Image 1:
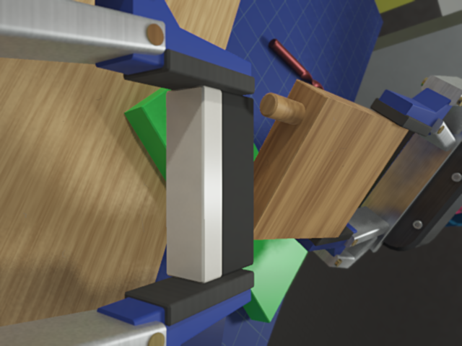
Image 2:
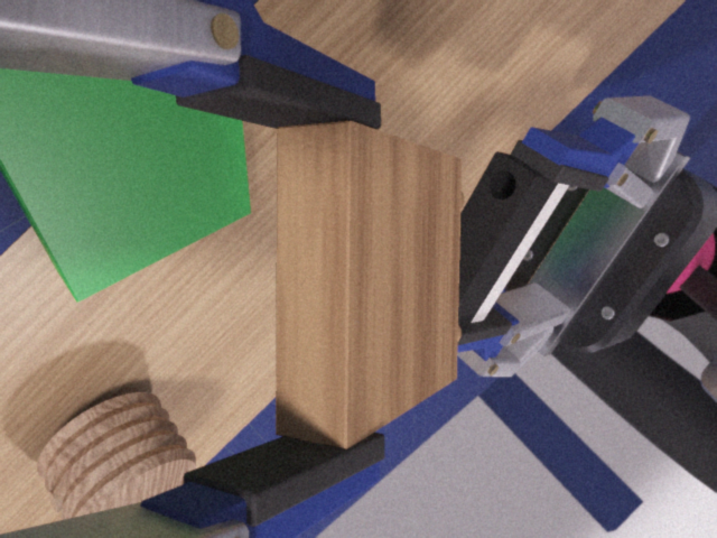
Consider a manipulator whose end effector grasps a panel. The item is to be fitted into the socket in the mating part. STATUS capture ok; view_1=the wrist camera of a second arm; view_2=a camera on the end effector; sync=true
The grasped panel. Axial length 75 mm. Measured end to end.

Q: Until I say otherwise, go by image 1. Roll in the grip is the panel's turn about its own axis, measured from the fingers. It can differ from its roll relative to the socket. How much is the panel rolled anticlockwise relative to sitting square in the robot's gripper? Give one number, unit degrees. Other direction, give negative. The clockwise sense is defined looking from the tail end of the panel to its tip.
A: -2.4
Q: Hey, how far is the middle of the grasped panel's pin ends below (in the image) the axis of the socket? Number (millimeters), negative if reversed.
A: -7.9
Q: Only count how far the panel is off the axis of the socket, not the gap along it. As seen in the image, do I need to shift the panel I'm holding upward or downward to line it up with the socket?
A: downward
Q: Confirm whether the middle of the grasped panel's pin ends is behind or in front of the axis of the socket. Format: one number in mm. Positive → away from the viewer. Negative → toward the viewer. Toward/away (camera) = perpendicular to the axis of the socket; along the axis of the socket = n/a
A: -0.4
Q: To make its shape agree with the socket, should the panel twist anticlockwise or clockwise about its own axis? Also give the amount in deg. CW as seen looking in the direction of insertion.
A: 32.2 degrees clockwise
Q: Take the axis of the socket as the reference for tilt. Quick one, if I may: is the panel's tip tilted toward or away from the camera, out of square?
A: Away
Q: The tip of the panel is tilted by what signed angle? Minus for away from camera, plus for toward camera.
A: -11.2°
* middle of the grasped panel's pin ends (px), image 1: x=240, y=156
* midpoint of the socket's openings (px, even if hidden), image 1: x=235, y=181
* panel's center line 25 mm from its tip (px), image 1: x=289, y=165
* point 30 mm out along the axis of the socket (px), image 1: x=280, y=178
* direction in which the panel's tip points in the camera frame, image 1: [-0.73, -0.09, -0.67]
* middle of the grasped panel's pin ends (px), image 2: x=450, y=266
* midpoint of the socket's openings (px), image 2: x=468, y=243
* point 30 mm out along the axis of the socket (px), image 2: x=406, y=242
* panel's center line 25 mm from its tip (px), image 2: x=417, y=271
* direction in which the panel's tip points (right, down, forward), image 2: [0.47, -0.05, 0.88]
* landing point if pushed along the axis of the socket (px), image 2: x=455, y=266
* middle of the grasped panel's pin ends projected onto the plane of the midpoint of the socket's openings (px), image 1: x=235, y=156
